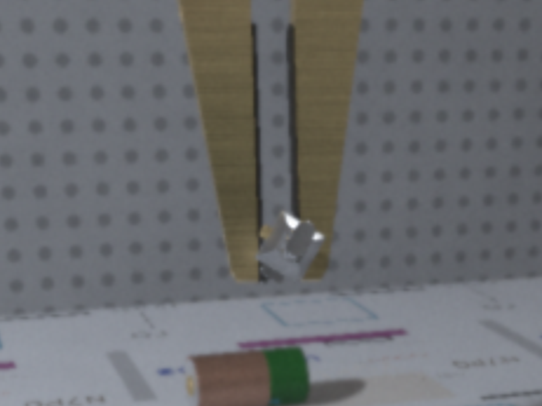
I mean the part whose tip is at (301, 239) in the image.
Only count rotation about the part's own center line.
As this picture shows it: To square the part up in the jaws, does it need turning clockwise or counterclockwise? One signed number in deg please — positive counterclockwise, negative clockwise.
32
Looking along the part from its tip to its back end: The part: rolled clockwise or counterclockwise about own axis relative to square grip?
Clockwise
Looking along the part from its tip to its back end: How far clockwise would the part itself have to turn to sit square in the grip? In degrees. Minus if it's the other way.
-32
